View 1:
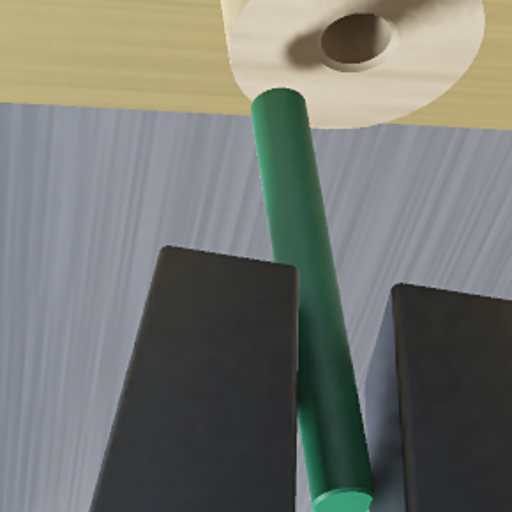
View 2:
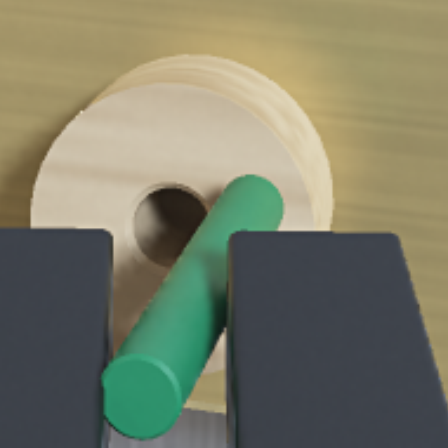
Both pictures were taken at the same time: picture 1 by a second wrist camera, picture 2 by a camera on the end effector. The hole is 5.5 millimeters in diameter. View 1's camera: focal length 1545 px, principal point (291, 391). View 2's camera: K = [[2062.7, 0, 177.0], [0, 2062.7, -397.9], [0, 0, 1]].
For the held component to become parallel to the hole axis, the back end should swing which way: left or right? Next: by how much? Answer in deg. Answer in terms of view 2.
0°

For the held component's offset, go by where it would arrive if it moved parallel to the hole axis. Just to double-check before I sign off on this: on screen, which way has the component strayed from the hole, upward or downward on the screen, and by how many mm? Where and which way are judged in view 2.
Upward, 3 mm

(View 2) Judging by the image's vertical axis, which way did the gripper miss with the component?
Up

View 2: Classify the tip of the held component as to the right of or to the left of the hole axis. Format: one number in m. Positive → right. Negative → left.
0.006

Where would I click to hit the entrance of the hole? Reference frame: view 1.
(357, 43)

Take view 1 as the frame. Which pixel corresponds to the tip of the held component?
(277, 104)

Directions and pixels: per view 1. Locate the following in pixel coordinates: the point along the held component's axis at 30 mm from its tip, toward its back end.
(334, 445)

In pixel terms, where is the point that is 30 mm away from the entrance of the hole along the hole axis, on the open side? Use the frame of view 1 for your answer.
(425, 373)

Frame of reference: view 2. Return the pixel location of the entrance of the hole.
(170, 229)

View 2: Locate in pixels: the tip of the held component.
(252, 206)

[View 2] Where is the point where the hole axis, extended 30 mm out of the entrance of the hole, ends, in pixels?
(58, 389)

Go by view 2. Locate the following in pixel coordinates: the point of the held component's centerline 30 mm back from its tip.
(157, 366)

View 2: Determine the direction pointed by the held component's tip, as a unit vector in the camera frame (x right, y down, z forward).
[0.20, 0.01, 0.98]

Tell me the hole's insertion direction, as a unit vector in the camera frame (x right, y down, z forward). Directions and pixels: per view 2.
[0.20, 0.01, 0.98]

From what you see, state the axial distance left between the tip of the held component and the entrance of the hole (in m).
0.004 m

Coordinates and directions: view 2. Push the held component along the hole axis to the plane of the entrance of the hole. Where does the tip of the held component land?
(261, 191)

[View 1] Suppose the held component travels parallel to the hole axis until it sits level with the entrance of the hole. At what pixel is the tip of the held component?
(271, 69)
